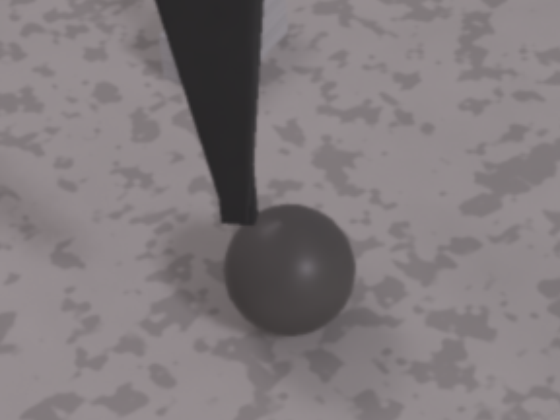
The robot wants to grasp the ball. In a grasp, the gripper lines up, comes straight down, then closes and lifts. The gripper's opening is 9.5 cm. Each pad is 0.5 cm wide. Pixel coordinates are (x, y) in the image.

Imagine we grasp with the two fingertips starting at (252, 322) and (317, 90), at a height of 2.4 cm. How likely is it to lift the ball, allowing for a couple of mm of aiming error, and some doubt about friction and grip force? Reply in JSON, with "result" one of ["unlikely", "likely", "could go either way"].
{"result": "could go either way"}
